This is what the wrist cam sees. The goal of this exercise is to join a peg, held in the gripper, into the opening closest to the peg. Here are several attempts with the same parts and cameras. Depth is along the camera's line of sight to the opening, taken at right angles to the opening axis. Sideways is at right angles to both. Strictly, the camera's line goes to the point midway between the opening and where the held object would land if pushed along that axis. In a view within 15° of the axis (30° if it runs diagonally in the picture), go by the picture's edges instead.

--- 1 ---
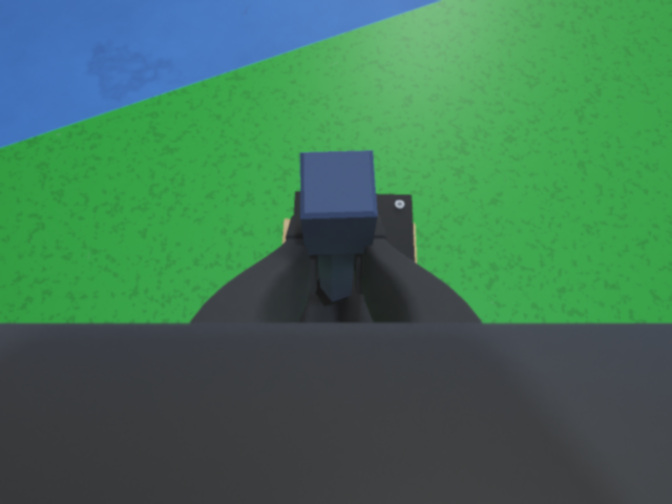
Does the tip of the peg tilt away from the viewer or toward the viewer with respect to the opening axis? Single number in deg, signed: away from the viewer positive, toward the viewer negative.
5
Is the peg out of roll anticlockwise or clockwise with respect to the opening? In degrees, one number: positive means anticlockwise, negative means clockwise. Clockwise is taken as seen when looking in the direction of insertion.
3
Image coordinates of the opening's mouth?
(331, 288)
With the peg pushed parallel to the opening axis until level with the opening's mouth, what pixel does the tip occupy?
(336, 288)
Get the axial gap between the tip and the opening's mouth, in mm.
2

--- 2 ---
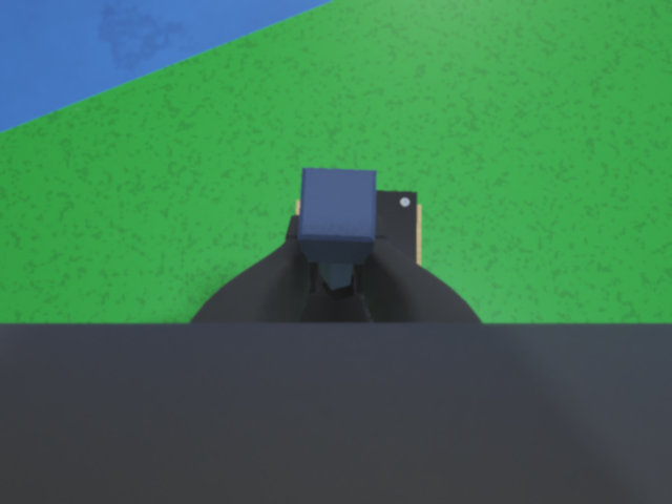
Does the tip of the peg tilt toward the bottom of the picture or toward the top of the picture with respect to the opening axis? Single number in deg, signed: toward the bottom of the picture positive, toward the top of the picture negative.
0
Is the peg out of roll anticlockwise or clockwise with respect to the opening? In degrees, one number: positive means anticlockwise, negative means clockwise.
0
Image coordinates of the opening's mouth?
(339, 285)
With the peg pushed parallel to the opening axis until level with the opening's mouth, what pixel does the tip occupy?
(337, 284)
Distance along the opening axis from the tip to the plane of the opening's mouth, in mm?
Can't tell exactly when looking along the axis: about 17 to 40 mm. A side view would help.

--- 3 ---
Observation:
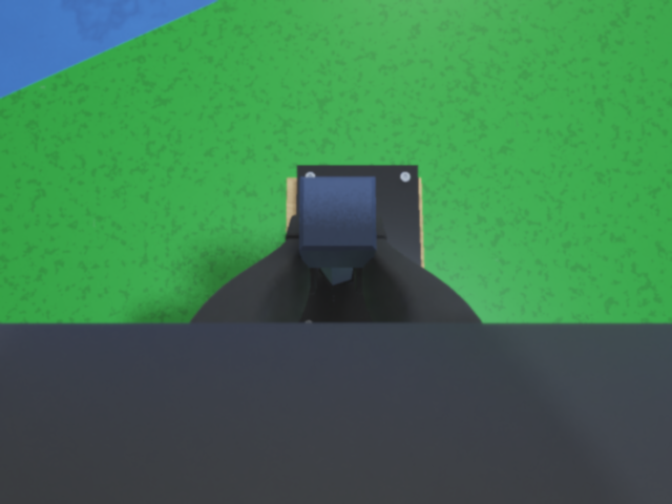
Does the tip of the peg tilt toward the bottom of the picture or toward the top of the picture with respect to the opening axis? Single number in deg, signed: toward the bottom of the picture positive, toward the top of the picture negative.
0
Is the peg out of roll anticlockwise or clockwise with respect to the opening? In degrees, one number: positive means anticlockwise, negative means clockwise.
0
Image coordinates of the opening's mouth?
(337, 270)
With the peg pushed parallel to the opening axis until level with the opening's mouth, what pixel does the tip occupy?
(337, 270)
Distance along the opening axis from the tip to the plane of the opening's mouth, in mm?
Can't tell exactly when looking along the axis: about 0 to 21 mm. A side view would help.

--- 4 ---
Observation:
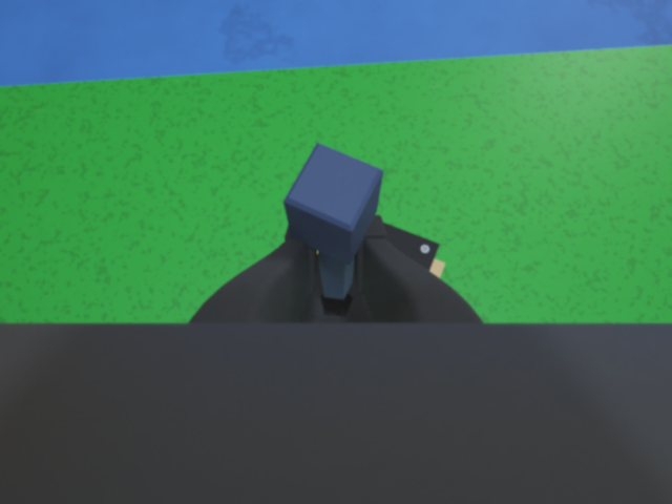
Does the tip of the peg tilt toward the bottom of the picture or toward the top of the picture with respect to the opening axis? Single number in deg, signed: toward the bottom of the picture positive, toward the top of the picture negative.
0
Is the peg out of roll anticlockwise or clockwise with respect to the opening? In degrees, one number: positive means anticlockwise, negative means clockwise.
-3
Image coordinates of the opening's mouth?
(336, 301)
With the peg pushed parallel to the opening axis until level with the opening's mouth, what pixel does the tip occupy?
(336, 305)
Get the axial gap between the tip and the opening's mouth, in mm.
30

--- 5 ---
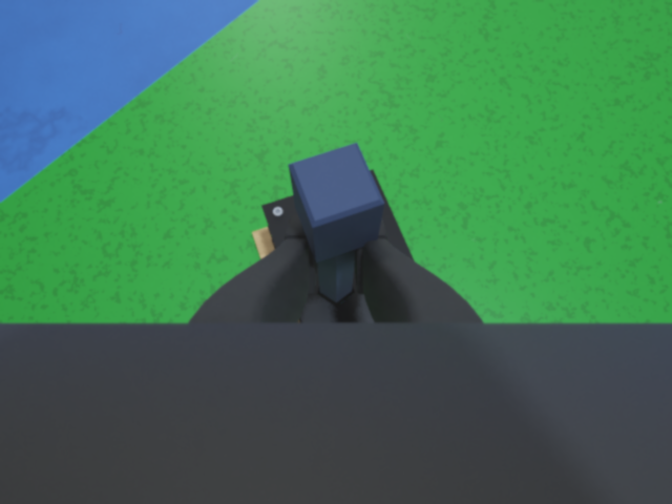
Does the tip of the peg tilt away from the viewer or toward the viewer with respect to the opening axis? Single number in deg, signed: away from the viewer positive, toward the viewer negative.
0
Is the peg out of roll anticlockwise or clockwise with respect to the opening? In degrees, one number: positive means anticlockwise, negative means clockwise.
0
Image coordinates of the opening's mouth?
(335, 287)
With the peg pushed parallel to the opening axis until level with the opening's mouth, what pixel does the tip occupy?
(335, 287)
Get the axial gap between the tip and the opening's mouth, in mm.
2

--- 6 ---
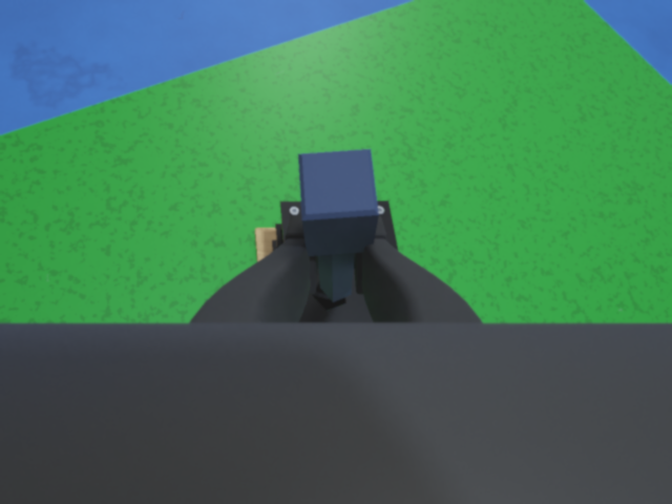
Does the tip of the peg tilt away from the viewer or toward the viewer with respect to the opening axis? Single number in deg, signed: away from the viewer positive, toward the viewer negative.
10
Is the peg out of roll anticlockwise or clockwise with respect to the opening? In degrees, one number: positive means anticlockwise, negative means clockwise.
-2
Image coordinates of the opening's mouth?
(330, 293)
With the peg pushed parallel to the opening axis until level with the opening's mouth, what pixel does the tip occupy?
(330, 297)
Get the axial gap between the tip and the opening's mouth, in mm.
12

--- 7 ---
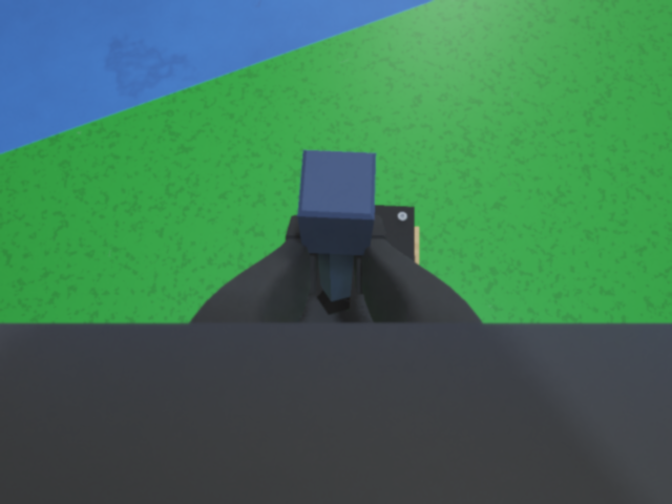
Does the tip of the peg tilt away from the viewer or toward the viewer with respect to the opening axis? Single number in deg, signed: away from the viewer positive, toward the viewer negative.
0
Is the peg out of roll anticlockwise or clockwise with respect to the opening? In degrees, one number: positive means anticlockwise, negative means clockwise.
0
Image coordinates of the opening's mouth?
(335, 297)
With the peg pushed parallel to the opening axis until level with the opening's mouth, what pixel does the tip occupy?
(337, 298)
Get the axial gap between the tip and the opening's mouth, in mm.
16

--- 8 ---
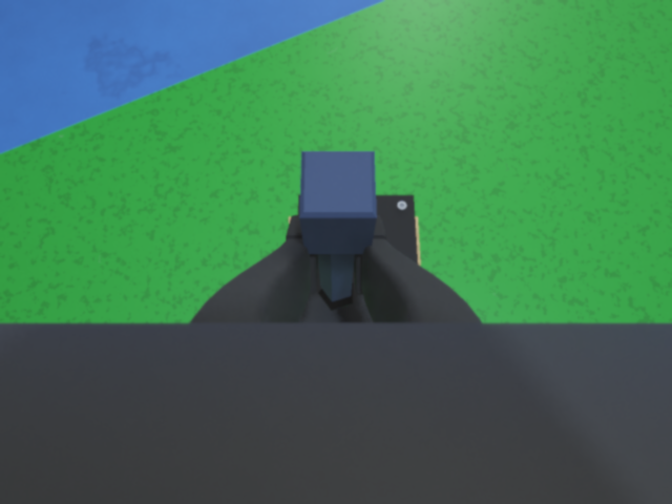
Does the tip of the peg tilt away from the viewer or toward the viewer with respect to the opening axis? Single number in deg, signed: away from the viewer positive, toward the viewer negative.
0
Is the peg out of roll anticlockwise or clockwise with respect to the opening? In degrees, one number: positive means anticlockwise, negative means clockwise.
0
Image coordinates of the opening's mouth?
(337, 292)
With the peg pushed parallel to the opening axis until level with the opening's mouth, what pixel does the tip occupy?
(337, 292)
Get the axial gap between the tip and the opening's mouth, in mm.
8
